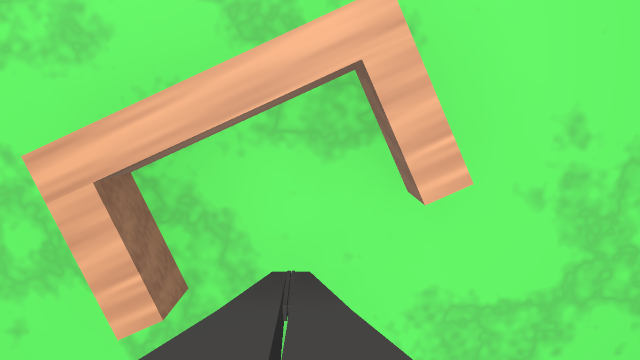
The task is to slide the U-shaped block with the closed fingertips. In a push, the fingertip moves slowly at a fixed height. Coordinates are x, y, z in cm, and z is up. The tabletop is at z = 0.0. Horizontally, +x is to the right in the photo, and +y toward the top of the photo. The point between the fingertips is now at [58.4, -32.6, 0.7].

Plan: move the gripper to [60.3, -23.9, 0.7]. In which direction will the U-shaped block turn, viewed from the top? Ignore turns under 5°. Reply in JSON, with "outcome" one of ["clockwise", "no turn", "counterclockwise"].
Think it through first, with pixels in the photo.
The push goes from [291, 277] to [348, 8].
In the photo, it goes mostly up.
The center of mass is at [241, 138].
The push's line passes right of the center of mass.
Pushing up, right of the center of mass, turns it counterclockwise.
Answer: {"outcome": "counterclockwise"}
